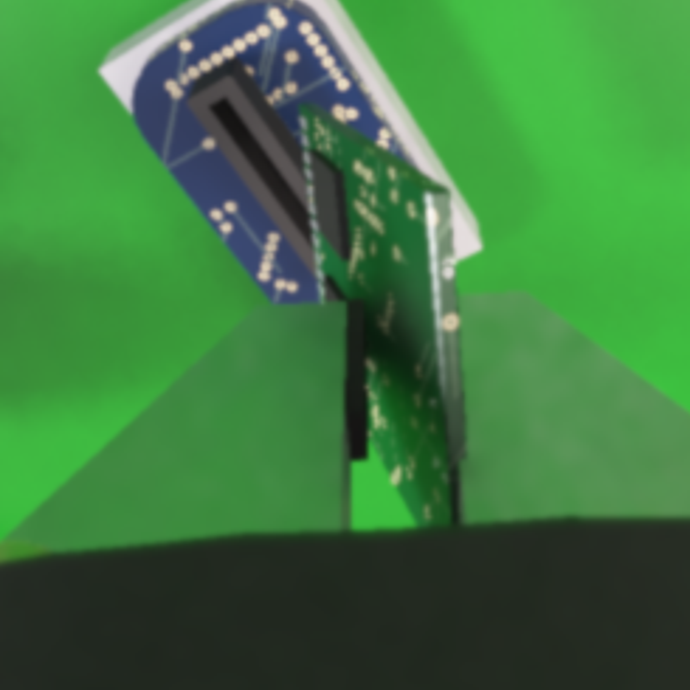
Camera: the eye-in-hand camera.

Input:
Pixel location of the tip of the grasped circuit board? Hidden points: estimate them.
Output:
(319, 235)
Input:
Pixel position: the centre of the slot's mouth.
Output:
(287, 199)
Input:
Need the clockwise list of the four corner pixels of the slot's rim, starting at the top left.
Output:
(207, 106), (225, 95), (360, 283), (343, 291)
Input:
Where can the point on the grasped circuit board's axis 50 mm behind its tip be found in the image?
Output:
(447, 403)
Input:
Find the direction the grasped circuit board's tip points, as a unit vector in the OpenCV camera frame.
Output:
[-0.23, -0.22, 0.95]
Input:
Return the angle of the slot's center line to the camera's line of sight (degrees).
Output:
30.4 degrees
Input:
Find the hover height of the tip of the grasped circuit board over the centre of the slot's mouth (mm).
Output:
13.5 mm
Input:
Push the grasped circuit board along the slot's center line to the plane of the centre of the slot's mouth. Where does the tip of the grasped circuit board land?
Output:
(322, 180)
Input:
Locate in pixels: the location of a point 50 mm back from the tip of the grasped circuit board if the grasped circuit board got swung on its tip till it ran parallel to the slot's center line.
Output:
(302, 573)
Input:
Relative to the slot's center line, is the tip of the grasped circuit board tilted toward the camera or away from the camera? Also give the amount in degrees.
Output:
Away, 19.2 degrees
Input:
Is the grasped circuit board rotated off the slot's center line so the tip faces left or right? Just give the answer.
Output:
Left
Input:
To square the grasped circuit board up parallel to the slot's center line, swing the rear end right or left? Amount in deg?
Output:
Left, 10.7 degrees
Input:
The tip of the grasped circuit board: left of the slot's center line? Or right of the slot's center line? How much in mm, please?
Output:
Right, 4.4 mm
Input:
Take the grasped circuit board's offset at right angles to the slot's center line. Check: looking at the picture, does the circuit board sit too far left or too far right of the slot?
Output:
Too far right
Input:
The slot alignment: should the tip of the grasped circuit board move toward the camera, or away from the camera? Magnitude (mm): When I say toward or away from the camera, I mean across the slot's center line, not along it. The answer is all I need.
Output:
Away, 3.2 mm
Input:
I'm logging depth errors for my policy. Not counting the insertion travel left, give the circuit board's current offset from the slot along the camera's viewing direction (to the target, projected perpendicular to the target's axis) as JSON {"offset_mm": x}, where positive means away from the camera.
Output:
{"offset_mm": -3.2}
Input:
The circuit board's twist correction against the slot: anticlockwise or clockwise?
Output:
The twist correction is anticlockwise.
